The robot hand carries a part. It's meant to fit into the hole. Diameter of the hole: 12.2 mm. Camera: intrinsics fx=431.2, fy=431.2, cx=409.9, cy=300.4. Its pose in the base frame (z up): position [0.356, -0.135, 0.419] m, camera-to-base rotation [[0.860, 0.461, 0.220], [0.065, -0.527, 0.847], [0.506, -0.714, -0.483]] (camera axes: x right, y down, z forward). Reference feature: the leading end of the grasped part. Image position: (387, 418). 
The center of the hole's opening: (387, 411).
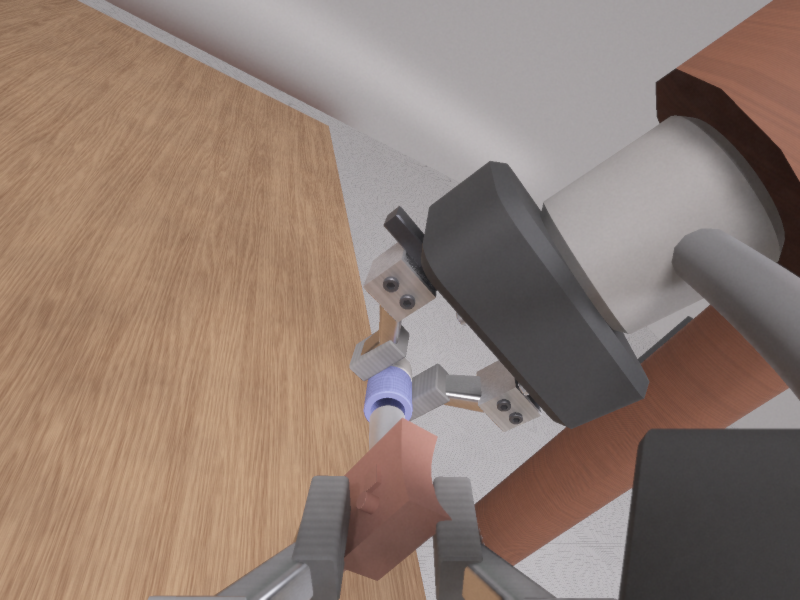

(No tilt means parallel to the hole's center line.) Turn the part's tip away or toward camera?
away
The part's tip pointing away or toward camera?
toward
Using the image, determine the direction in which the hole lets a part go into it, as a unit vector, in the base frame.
[0.00, 0.99, -0.13]
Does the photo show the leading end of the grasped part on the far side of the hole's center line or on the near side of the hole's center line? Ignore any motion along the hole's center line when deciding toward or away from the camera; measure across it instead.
near side
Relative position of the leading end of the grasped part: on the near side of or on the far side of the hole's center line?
near side
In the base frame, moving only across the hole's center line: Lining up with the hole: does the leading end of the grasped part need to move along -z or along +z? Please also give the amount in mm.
11.4 mm -z
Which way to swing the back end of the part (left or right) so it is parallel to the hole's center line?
left
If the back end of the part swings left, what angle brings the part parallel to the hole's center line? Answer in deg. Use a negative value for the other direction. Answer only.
4
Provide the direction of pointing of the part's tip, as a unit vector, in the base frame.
[-0.09, 0.99, -0.12]
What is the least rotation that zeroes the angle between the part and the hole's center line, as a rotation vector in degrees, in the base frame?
[-1, -1, -5]
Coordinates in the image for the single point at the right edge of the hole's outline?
(405, 412)
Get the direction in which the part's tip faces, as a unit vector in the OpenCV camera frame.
[-0.08, -0.48, 0.88]
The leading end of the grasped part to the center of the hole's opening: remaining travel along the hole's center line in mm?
18.6 mm
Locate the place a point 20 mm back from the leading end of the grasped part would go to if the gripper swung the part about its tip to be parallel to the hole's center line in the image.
(383, 470)
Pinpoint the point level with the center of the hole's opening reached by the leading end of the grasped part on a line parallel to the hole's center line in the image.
(389, 381)
